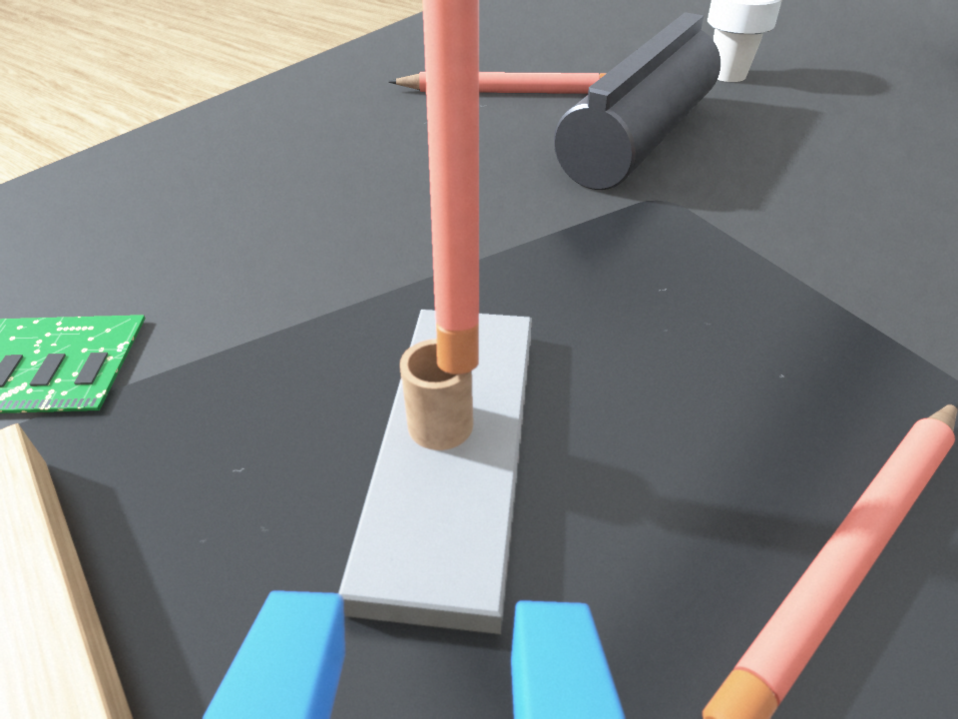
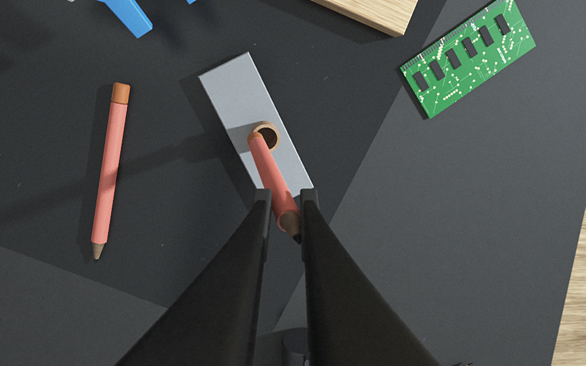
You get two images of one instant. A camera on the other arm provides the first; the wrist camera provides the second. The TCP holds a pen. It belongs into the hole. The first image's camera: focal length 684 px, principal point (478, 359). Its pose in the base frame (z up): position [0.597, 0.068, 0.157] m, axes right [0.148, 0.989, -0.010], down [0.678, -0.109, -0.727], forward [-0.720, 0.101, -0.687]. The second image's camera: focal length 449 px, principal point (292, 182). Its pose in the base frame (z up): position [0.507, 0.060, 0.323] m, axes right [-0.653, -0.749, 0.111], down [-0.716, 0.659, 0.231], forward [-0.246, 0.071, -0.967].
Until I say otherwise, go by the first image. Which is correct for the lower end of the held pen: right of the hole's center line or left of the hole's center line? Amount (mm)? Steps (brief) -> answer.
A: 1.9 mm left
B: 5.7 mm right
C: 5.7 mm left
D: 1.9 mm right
Leading end at (458, 365), hole at (436, 362)
Gap along the axis ≈ 2.8 mm
Pushed straight in, it lands at (458, 373)
Its miss has a component of 22.1 px right
Scale that way ≈ 3.89 px/mm
Offset = 22.1 / 3.89 = 5.7 mm
Answer: B
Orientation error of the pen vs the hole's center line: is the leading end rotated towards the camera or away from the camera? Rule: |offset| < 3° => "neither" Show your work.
If it were straight, the pen would be seen about 46° from end-on
It's seen about 57° from end-on
Its rear end leans 57 - 46 = 11° away from the camera, so its leading end points towards the camera
Answer: towards
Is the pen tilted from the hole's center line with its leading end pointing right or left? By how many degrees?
left, 1°
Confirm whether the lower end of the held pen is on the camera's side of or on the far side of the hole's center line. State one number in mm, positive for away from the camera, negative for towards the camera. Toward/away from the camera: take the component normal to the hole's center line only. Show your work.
Leading end at (458, 365), hole at (436, 362)
Gap along the axis ≈ 2.8 mm
Pushed straight in, it lands at (458, 373)
Its miss has a component of 12.0 px towards the camera
Scale that way ≈ 2.7 px/mm
Offset = 12.0 / 2.7 = 4.4 mm
Answer: -4.4
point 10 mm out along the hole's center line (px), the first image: (433, 333)
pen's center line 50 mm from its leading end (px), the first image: (454, 168)
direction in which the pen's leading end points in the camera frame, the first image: [0.00, 0.84, 0.54]
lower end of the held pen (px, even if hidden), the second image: (254, 139)
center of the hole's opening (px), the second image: (265, 138)
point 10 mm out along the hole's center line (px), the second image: (266, 140)
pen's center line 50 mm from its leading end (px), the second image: (266, 166)
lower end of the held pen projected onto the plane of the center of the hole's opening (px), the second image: (254, 138)
